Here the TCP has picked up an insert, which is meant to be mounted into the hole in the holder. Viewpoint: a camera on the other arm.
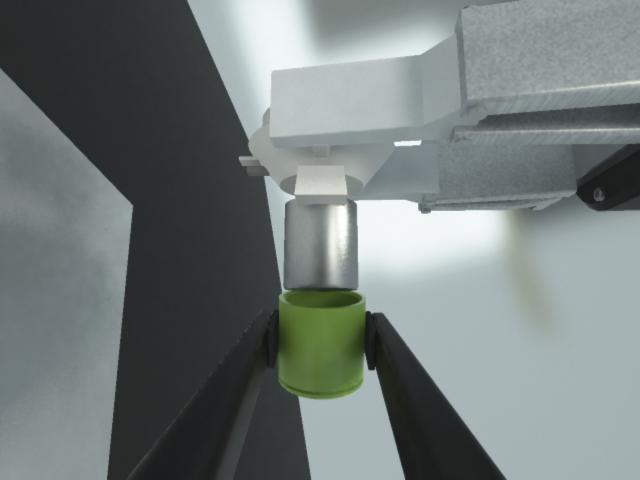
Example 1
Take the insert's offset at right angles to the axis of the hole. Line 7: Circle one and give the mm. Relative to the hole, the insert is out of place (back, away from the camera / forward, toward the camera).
Forward, toward the camera, 5.0 mm
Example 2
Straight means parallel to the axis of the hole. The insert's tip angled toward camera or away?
toward
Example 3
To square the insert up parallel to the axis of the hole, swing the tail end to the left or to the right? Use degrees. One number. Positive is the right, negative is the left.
1
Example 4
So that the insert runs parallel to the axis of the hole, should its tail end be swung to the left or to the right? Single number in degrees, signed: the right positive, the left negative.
1
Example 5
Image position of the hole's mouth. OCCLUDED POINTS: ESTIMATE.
[322, 296]
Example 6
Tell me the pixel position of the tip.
[320, 289]
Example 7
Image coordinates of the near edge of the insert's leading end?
[320, 287]
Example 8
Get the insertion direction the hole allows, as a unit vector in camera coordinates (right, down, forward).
[-0.02, 0.99, 0.10]
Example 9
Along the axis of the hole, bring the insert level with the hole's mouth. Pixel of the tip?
[320, 300]
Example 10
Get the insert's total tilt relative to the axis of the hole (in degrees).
17
